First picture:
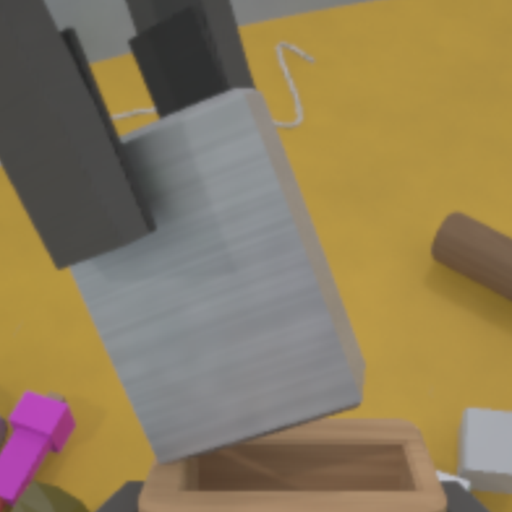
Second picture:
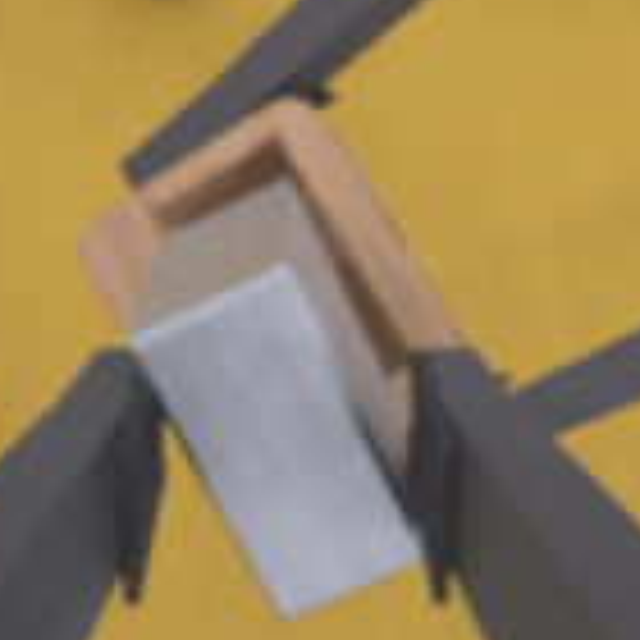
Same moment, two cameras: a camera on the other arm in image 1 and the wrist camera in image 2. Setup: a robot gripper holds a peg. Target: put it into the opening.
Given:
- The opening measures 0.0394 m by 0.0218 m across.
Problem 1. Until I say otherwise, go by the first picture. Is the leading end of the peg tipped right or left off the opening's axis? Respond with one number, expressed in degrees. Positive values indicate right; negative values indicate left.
+21
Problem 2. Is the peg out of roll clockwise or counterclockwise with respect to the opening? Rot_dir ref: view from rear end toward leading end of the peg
Clockwise
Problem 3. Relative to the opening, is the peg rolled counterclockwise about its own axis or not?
No
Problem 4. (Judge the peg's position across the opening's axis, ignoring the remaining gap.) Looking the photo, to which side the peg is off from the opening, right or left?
Left
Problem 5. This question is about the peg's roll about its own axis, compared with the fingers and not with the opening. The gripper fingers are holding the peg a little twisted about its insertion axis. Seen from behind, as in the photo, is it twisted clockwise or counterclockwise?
Counterclockwise
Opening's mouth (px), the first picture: [300, 463]
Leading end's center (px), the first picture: [267, 418]
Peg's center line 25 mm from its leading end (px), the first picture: [213, 288]
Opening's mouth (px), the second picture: [279, 286]
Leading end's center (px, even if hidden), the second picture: [284, 320]
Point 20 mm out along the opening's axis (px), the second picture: [250, 277]
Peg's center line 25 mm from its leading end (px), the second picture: [283, 374]
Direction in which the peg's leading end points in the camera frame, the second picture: [-0.01, -0.21, 0.98]
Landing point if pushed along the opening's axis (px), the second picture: [295, 323]
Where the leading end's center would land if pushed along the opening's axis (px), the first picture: [268, 461]
